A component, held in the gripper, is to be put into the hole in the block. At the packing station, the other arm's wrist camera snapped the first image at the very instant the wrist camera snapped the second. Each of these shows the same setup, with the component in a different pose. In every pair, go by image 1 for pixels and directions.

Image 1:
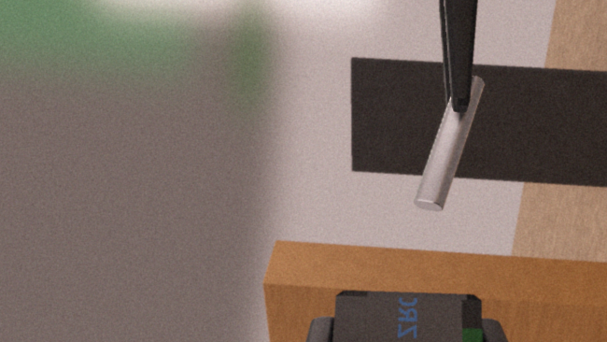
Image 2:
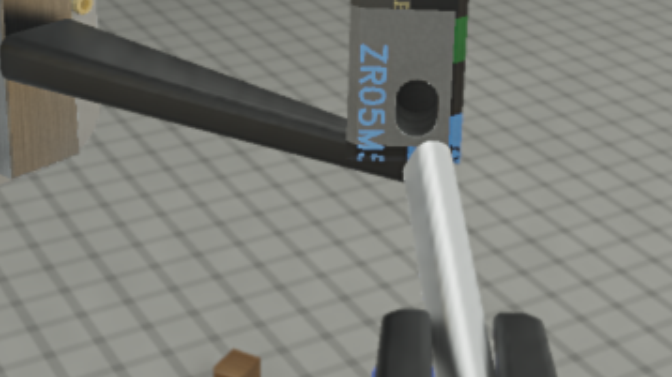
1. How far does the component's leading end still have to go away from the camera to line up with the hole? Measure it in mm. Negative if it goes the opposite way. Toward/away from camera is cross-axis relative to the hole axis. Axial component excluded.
-1
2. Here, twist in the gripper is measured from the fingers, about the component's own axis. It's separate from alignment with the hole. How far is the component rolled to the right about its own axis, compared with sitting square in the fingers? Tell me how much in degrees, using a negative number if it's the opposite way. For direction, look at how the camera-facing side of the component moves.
-24
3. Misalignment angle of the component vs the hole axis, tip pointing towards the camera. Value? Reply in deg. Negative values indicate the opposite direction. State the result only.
+9
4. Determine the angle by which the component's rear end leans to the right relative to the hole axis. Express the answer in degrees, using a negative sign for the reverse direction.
+17
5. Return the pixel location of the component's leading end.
x=427, y=206

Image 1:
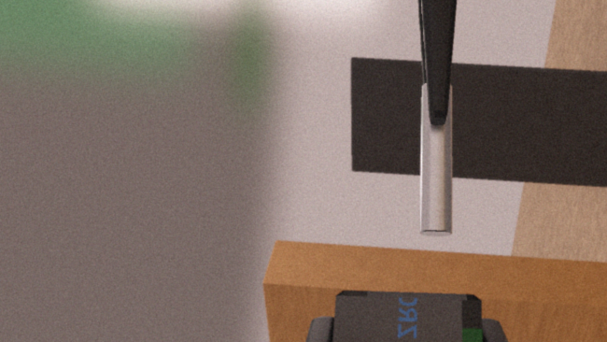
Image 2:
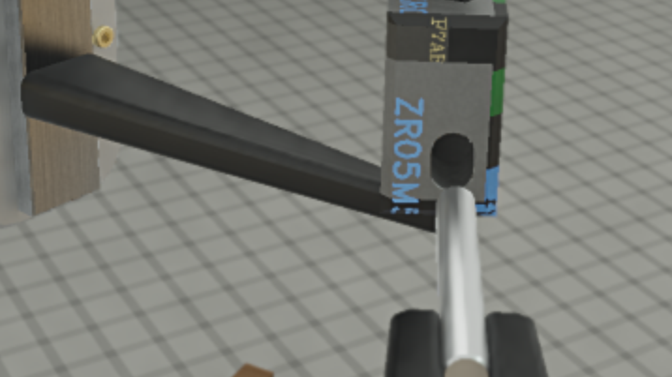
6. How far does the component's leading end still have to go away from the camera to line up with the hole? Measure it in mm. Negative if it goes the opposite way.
0
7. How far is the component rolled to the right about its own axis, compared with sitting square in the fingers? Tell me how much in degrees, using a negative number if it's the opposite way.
0
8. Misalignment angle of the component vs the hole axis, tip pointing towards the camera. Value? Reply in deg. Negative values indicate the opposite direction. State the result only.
0
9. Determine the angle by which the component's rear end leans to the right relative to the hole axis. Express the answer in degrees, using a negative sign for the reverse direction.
0
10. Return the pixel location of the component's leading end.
x=436, y=233

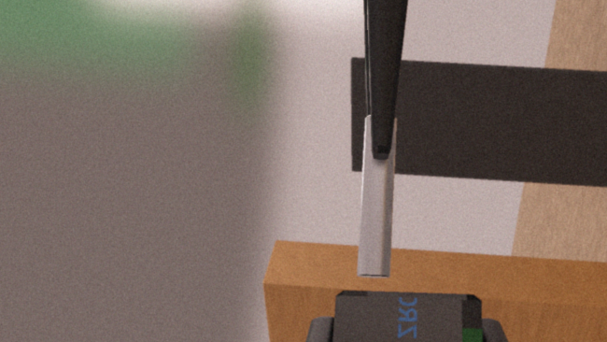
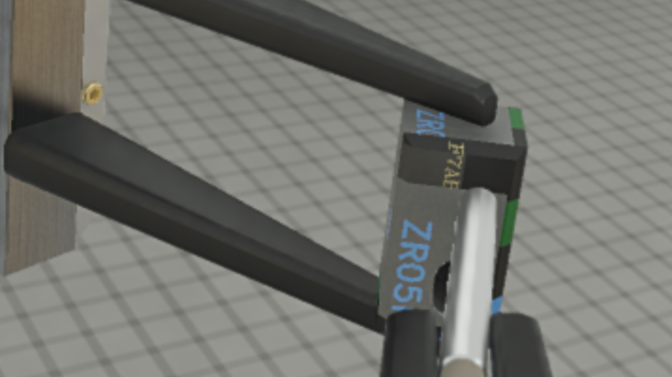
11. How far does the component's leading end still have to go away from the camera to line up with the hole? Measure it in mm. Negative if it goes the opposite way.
0
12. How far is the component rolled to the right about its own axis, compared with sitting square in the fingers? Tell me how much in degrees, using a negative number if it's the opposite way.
-7
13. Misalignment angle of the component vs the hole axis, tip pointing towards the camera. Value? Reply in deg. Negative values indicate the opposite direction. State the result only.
-5
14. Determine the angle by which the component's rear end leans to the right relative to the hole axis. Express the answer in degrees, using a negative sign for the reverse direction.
+1
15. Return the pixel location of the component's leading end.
x=373, y=276
